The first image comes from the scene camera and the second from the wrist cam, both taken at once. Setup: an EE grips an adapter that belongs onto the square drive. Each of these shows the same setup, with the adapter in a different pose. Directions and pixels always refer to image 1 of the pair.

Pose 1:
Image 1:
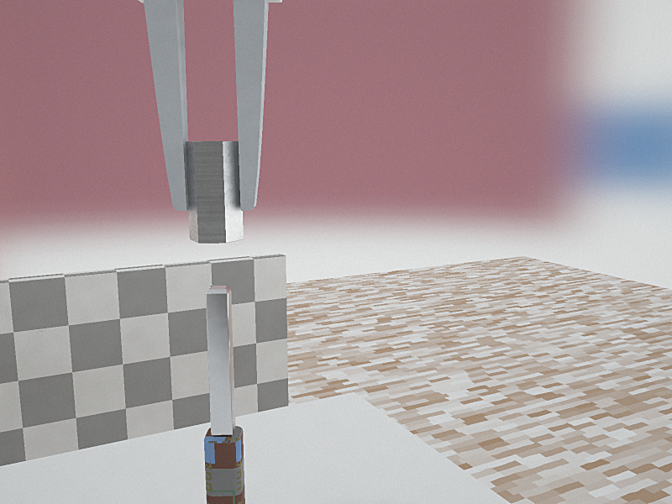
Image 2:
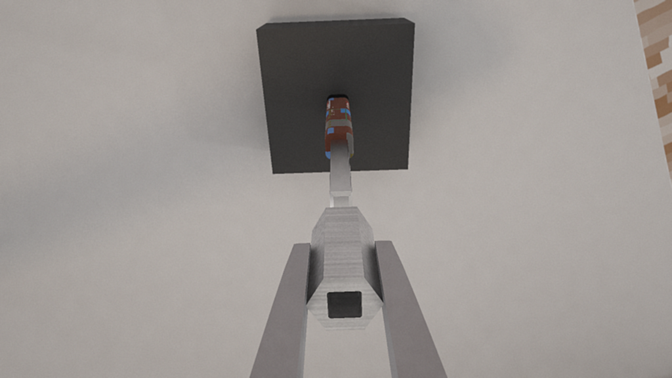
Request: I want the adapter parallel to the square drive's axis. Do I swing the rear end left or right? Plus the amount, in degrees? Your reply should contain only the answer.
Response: 0°
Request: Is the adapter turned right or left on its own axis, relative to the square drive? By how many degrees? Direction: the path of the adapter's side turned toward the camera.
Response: 0°
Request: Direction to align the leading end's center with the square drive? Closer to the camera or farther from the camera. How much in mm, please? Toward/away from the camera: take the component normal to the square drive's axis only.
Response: 0.0 mm
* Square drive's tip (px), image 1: (218, 287)
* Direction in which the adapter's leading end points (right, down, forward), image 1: [0.00, 0.98, 0.18]

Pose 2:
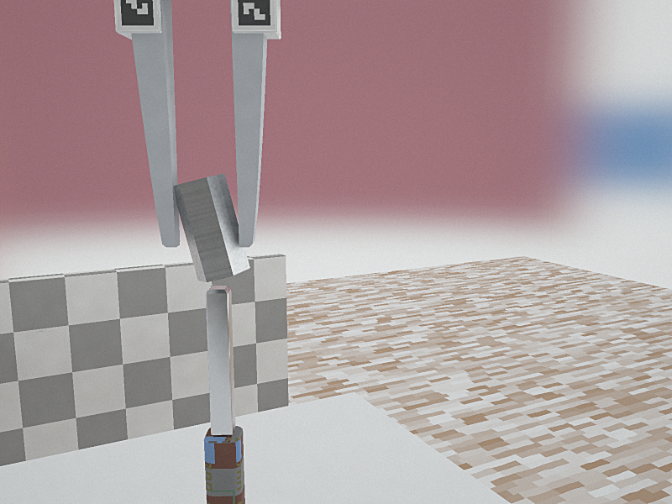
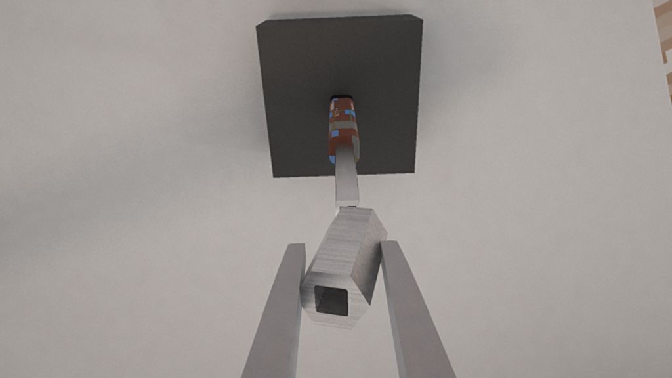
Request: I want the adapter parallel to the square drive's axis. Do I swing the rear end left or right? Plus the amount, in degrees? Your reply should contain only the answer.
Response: Right, 13°
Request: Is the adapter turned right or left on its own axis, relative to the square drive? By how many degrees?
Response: 0°
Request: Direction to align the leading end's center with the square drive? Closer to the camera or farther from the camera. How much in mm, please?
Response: Farther, 4.2 mm
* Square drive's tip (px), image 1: (218, 287)
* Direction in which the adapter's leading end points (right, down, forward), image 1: [0.24, 0.96, 0.14]
